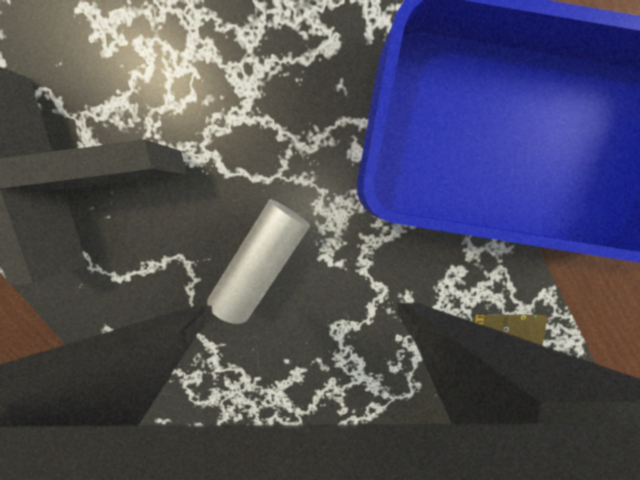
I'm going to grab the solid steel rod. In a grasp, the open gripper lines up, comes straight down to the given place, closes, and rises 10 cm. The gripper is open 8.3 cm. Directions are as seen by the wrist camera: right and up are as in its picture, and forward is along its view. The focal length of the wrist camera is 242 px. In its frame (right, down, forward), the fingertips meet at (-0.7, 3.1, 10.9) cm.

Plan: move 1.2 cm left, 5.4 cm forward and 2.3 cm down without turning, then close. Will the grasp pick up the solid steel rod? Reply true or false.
false

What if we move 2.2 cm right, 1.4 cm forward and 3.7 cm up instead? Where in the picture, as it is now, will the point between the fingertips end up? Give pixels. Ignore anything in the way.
(348, 228)

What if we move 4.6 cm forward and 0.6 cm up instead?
(308, 279)

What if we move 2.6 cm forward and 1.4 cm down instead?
(307, 321)

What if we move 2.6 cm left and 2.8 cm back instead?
(221, 334)

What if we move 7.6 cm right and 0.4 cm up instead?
(473, 300)

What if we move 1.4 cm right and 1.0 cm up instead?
(335, 287)

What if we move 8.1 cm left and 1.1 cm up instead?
(124, 286)
